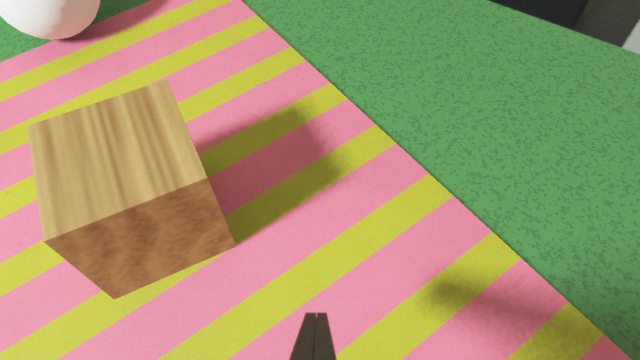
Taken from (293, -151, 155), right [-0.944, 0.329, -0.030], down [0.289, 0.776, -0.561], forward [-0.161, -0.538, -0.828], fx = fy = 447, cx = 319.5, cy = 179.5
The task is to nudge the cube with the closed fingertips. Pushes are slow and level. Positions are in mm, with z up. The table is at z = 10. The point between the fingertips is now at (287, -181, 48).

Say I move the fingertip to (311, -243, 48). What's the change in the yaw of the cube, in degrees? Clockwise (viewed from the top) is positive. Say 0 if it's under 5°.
-22
